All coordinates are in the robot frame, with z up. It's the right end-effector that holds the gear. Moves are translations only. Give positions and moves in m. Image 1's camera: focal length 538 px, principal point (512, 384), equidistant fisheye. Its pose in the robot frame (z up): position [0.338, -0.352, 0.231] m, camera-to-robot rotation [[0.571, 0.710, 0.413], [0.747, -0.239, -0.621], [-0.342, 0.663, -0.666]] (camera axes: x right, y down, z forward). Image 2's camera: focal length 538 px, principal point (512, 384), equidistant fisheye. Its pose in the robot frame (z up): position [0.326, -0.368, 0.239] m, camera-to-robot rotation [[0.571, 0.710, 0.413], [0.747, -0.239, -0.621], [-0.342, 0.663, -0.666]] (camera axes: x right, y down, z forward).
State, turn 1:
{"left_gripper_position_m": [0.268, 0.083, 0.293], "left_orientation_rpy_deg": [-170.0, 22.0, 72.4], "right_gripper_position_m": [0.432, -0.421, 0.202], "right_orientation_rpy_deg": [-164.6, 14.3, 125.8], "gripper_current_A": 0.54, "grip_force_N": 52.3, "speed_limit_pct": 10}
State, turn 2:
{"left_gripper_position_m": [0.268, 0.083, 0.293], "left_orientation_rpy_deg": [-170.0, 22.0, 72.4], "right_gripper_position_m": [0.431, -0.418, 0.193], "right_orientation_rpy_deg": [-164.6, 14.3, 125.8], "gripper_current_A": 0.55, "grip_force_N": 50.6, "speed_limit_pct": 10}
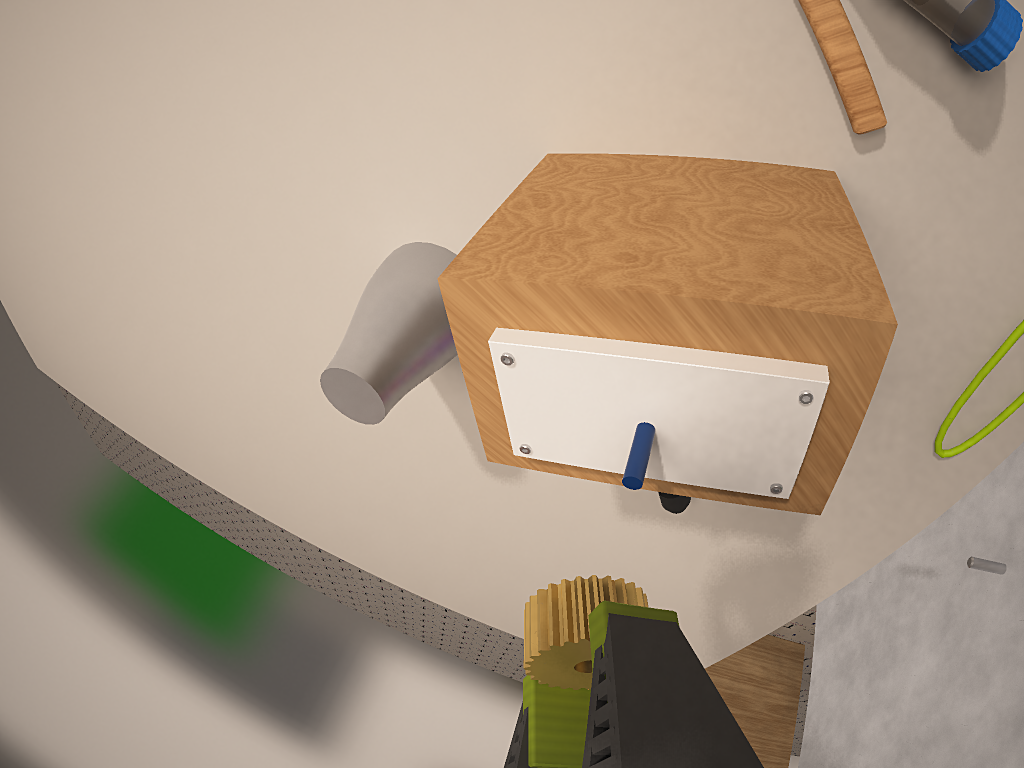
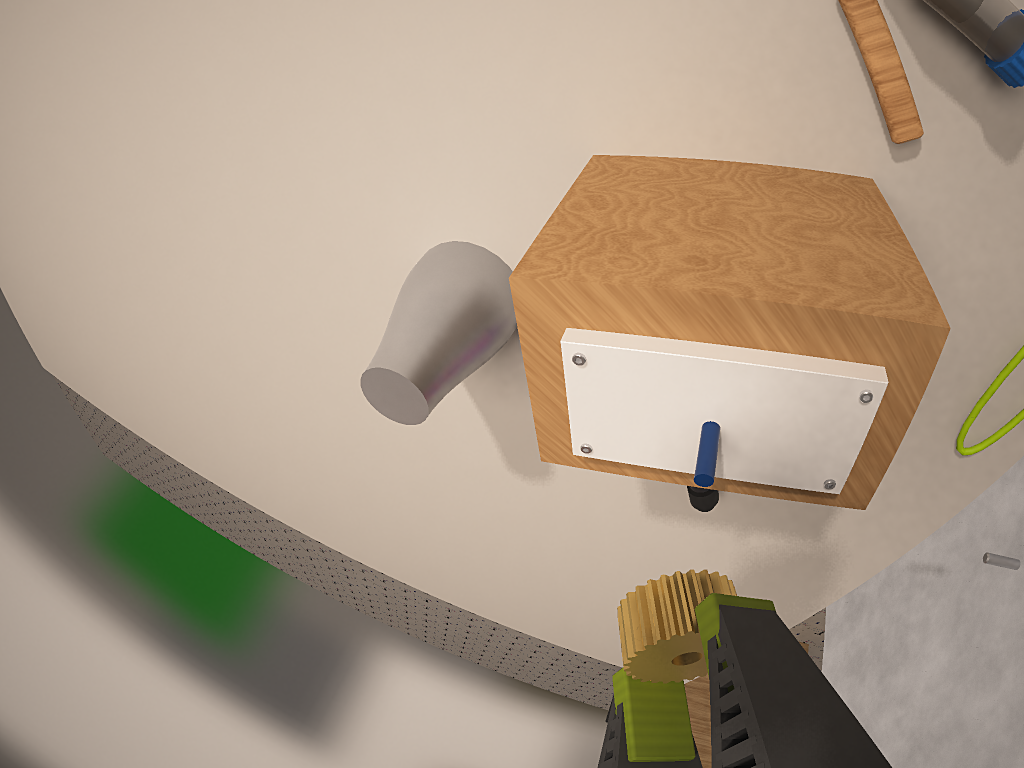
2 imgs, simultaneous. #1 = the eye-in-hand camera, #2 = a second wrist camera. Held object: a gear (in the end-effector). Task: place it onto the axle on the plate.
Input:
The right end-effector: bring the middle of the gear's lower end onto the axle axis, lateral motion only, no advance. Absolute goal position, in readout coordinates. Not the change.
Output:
[0.437, -0.420, 0.193]

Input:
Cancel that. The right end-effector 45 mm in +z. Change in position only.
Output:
[0.000, 0.000, 0.045]

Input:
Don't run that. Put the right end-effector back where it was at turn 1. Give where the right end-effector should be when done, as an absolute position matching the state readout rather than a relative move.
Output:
[0.432, -0.421, 0.202]
